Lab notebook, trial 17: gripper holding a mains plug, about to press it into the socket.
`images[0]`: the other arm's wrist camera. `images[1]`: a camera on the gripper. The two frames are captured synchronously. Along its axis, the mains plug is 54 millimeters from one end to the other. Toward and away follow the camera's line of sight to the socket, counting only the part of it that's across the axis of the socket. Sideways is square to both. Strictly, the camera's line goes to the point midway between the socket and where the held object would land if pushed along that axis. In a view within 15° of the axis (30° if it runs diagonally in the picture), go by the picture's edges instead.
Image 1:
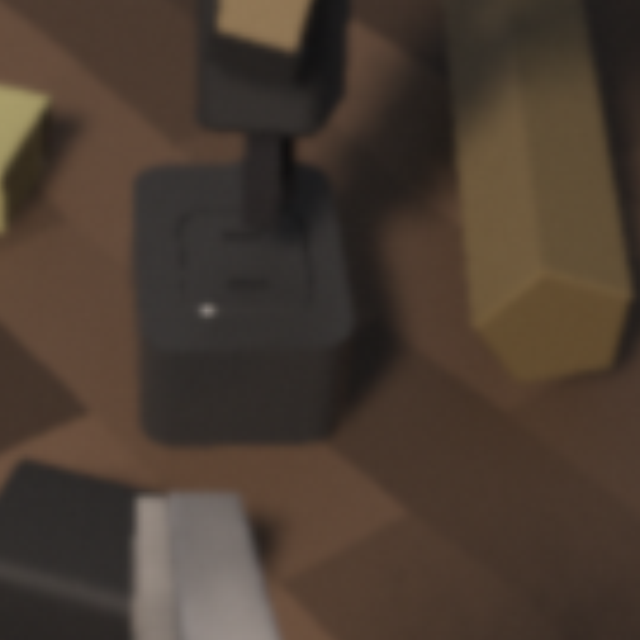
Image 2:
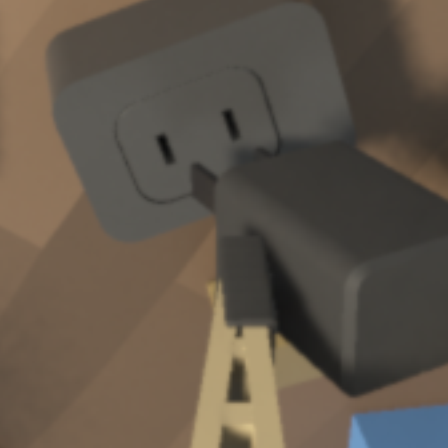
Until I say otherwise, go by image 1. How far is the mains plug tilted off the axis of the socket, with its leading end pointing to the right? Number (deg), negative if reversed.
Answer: 2
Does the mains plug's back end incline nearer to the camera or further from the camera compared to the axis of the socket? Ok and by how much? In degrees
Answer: Further, 19°
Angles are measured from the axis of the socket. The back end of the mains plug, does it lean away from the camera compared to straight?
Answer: Yes
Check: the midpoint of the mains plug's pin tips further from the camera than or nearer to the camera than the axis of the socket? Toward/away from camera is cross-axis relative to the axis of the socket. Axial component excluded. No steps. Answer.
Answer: Further
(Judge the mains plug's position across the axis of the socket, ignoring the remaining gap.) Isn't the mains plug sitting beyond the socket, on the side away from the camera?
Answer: Yes
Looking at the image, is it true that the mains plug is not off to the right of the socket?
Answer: No
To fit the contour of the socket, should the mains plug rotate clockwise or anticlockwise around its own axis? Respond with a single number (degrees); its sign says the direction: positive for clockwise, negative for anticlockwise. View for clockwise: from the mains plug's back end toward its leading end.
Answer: -18
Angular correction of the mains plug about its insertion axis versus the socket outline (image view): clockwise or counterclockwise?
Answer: counterclockwise
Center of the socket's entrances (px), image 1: (245, 259)
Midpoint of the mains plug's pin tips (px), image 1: (268, 215)
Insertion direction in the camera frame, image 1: [0.03, 0.65, 0.76]
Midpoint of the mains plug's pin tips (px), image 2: (225, 170)
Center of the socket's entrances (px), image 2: (198, 137)
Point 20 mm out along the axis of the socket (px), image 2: (220, 194)
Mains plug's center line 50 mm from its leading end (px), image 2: (407, 301)
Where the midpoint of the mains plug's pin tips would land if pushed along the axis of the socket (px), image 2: (217, 149)
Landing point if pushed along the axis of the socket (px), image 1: (265, 249)
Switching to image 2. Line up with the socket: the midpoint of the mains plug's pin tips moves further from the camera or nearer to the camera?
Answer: Nearer
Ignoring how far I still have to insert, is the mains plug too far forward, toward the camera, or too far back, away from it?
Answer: It's too far back.
